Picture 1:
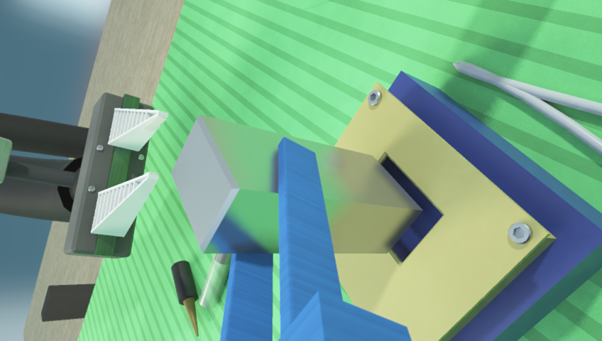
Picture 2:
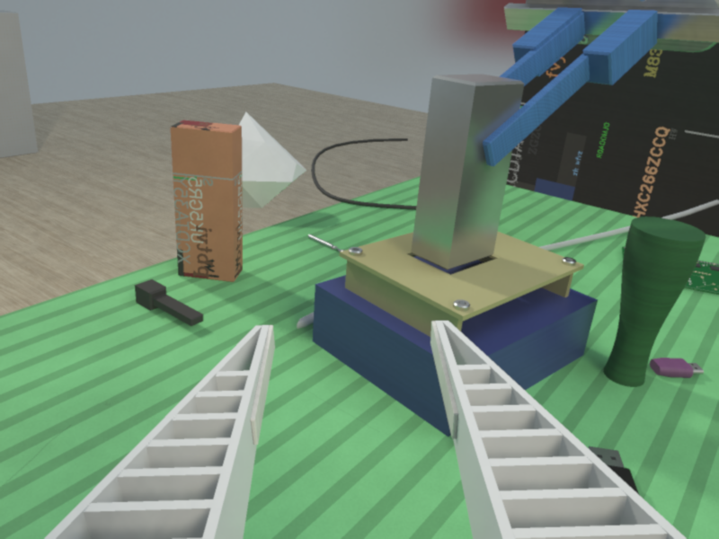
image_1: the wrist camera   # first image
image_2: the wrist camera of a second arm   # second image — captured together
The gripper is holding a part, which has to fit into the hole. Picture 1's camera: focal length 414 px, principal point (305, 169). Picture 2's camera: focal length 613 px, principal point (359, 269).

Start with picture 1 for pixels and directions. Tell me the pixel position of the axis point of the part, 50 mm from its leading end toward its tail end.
(289, 191)
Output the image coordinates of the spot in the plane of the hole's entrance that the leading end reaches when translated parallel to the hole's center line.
(384, 203)
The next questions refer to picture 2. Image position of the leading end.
(452, 255)
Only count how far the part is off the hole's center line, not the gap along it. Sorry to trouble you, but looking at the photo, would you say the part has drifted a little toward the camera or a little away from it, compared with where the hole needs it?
toward
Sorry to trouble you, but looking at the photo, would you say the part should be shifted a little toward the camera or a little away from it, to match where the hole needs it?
away
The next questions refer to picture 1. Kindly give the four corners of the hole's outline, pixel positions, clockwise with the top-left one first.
(384, 154), (441, 215), (400, 263), (351, 200)
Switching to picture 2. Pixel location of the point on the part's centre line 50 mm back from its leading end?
(467, 154)
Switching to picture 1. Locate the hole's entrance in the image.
(392, 207)
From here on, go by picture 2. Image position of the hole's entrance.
(454, 255)
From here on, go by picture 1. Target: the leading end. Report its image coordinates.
(381, 203)
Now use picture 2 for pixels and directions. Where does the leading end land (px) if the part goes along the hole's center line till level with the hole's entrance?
(451, 258)
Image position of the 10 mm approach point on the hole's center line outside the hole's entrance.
(457, 236)
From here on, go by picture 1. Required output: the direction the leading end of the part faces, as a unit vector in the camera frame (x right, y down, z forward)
[0.75, 0.13, 0.65]
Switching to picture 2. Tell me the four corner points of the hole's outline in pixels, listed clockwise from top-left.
(409, 254), (458, 239), (499, 256), (450, 273)
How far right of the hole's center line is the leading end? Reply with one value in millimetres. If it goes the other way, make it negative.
-1.1
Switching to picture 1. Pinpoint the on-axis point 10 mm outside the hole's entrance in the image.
(376, 205)
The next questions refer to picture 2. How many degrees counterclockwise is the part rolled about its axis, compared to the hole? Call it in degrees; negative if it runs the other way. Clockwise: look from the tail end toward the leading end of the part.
0
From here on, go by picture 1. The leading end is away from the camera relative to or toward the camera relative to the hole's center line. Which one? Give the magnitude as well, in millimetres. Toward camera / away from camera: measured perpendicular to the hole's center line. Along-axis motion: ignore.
away, 4.4 mm
